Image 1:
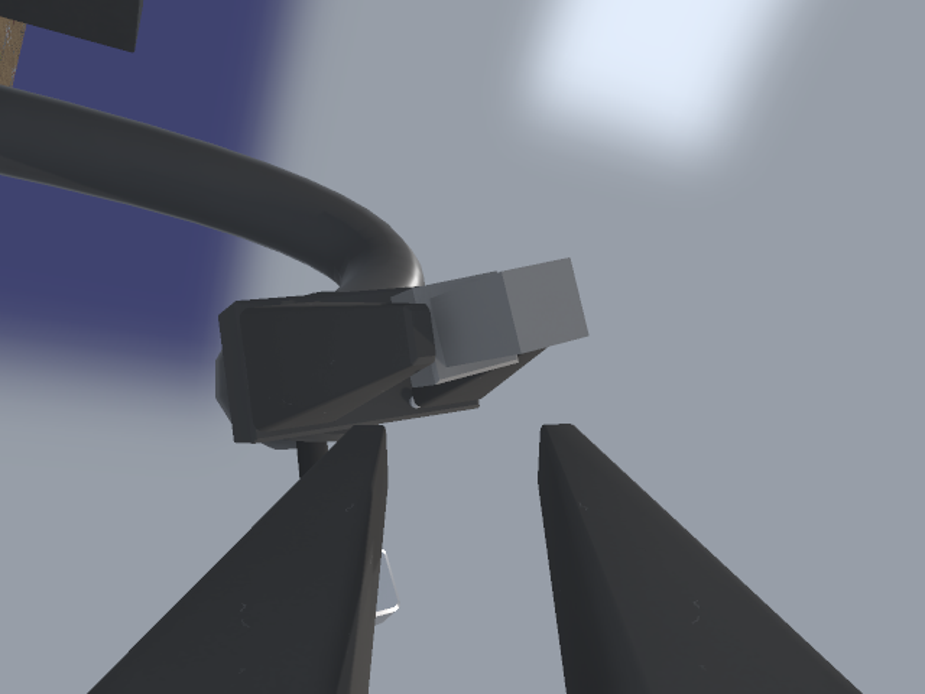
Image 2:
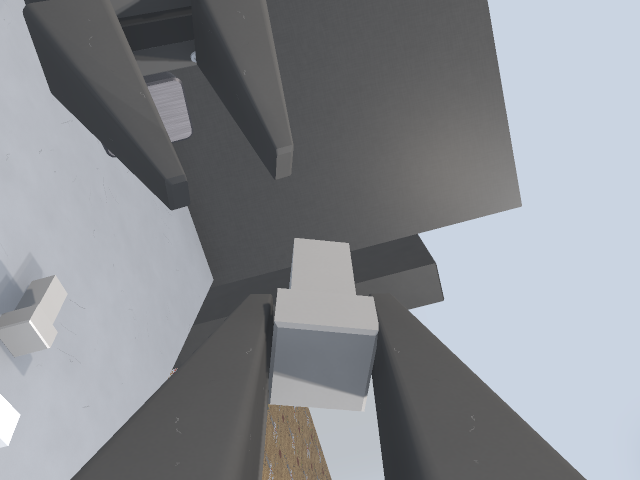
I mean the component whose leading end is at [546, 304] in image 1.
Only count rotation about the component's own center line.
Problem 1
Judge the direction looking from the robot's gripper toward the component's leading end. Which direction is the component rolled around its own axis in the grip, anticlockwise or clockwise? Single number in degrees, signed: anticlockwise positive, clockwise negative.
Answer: -6

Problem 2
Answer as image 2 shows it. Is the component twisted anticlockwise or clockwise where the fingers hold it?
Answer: clockwise

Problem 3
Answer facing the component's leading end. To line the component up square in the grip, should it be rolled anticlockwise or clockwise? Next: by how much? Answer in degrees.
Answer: 6 degrees clockwise

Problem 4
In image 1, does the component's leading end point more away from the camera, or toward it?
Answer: toward

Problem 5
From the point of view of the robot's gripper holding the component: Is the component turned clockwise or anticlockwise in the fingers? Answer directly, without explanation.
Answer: clockwise
